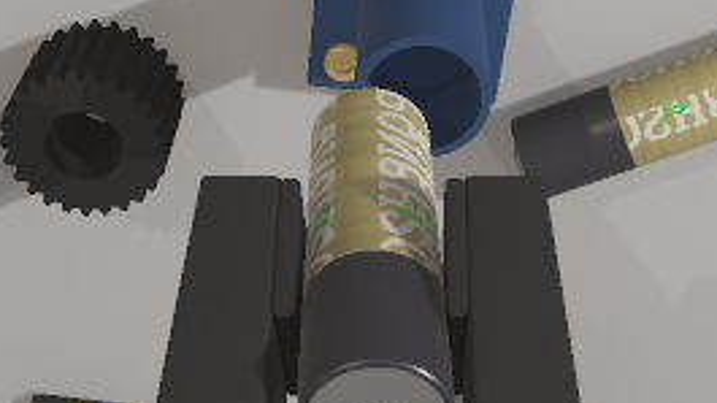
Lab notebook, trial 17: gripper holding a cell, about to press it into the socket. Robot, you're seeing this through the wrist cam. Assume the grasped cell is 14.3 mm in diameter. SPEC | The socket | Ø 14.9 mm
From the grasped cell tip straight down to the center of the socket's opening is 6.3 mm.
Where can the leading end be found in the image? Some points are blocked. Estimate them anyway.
[370, 138]
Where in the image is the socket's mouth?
[422, 98]
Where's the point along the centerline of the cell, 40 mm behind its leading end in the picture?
[374, 351]
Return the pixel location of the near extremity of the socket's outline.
[424, 45]
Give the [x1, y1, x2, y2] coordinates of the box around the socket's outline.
[363, 45, 482, 149]
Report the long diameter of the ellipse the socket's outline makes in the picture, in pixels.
119 px
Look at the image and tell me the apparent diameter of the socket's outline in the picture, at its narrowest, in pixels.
103 px
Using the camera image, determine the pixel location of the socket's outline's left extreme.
[363, 97]
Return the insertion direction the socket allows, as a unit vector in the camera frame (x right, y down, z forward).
[0.00, -0.51, 0.86]
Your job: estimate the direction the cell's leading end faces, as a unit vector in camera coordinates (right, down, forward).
[-0.04, -0.51, 0.86]
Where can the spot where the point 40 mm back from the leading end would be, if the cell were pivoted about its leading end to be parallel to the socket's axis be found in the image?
[359, 352]
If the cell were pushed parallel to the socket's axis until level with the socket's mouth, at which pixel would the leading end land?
[371, 112]
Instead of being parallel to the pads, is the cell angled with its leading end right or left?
Left
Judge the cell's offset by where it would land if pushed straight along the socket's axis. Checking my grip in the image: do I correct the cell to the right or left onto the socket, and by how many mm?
Right, 6 mm
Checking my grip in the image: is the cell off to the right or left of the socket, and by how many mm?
Left, 6 mm
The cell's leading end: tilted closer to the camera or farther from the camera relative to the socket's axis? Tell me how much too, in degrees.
0 deg
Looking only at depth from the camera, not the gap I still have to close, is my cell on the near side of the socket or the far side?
It's on the far side.
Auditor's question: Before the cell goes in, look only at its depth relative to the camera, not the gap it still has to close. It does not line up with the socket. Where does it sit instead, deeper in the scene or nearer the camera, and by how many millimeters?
Deeper in the scene, 2 mm
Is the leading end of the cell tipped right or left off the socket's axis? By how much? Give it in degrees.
Left, 2 deg
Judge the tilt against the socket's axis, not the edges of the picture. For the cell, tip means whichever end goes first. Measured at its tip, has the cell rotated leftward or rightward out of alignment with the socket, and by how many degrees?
Leftward, 2°
